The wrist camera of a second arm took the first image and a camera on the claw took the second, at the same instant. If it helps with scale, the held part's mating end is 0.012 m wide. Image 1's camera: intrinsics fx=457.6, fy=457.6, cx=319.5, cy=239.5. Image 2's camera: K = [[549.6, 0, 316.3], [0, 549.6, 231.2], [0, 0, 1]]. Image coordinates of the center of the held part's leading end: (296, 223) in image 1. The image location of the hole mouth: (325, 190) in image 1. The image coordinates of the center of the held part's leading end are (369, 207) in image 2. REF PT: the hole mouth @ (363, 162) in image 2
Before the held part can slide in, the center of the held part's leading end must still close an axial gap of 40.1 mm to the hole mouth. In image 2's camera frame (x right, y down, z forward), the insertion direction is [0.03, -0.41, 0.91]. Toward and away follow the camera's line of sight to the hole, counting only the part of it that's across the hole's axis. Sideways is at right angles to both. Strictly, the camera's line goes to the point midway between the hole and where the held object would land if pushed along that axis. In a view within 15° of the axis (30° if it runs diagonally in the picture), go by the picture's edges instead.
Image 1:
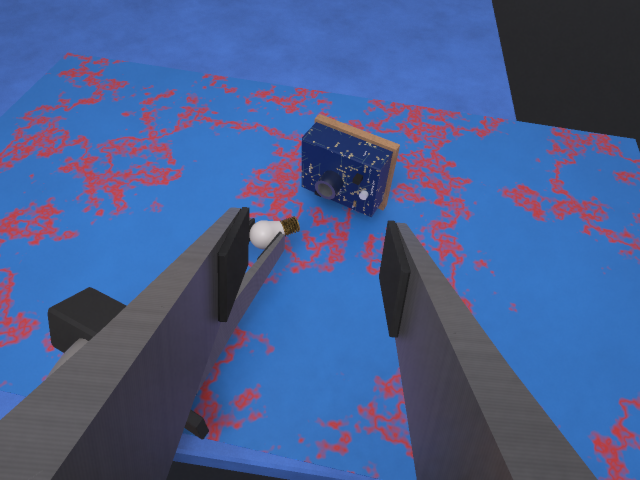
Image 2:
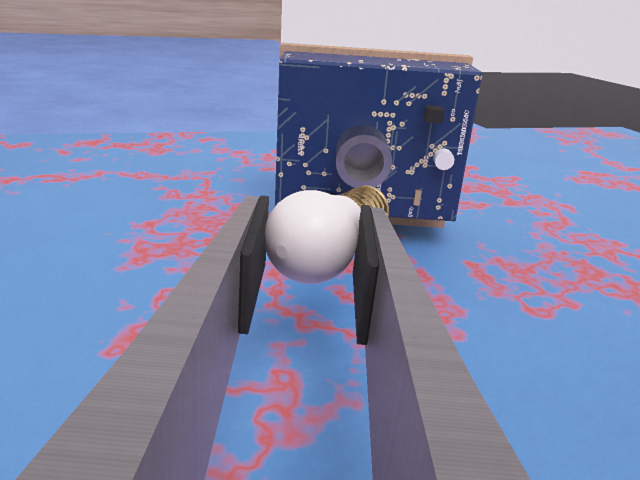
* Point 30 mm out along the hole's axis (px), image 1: (304, 215)
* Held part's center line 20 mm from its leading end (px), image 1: (270, 232)
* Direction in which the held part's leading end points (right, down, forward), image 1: [0.89, -0.32, 0.31]
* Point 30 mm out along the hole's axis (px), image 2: (369, 196)
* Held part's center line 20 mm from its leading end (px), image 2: (323, 230)
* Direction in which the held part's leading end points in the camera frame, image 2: [0.58, -0.29, 0.76]
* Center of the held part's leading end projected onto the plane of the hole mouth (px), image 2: (362, 160)
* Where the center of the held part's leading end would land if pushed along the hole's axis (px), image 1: (324, 189)
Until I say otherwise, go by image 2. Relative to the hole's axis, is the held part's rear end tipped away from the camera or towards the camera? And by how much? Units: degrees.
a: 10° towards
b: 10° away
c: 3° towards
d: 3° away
a
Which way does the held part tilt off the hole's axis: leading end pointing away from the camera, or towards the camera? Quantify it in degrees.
10° away
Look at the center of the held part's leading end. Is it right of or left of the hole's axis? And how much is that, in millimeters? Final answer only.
0.4 mm left
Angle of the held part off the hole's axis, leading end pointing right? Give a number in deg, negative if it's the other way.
32
